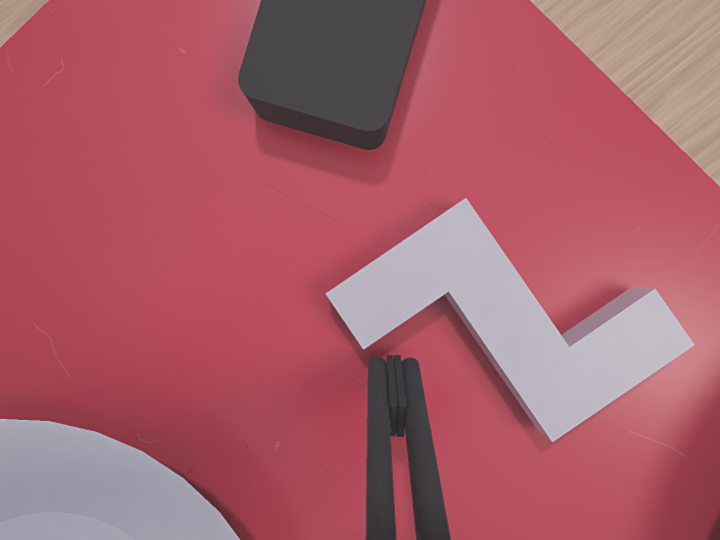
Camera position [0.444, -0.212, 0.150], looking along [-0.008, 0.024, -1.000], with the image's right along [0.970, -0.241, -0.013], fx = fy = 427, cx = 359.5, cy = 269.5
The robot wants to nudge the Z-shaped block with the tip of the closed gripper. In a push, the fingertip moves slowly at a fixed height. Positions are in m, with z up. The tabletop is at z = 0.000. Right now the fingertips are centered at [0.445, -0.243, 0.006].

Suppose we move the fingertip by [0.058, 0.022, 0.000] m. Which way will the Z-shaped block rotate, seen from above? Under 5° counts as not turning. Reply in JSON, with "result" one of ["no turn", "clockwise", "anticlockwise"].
{"result": "clockwise"}

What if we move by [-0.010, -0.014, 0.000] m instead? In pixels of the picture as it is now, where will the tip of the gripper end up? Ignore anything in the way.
[373, 417]

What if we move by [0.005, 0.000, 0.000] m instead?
[406, 365]

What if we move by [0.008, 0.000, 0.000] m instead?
[416, 363]
